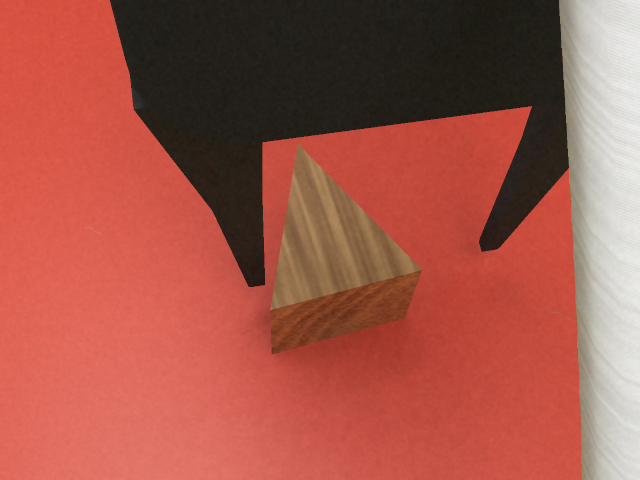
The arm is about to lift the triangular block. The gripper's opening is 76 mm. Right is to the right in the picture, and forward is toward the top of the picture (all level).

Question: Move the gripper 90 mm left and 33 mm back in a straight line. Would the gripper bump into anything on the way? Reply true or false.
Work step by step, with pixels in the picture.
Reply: Path of the gripper's tip: (373, 263) to (98, 352)
Height above the table: 18 mm to 18 mm
After 33 mm, a finger hits the triangular block at (405, 253).
Answer: true
